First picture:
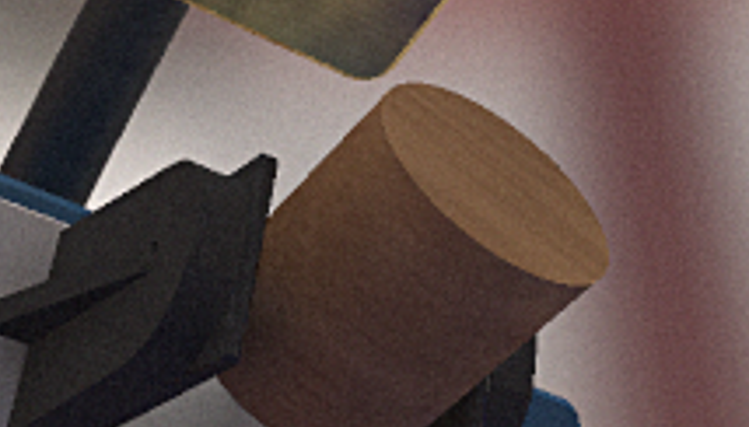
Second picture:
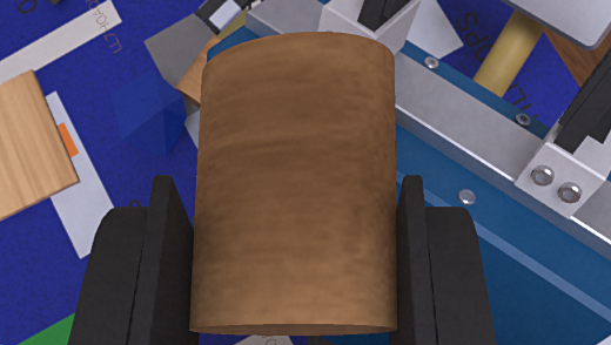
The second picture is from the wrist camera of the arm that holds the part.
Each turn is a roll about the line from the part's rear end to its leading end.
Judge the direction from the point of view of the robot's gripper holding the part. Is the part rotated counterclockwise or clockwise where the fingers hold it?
Counterclockwise
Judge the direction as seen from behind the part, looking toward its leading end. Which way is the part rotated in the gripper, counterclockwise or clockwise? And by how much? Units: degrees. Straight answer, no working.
19 deg counterclockwise
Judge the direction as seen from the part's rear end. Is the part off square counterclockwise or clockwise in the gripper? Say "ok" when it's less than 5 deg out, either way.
Counterclockwise
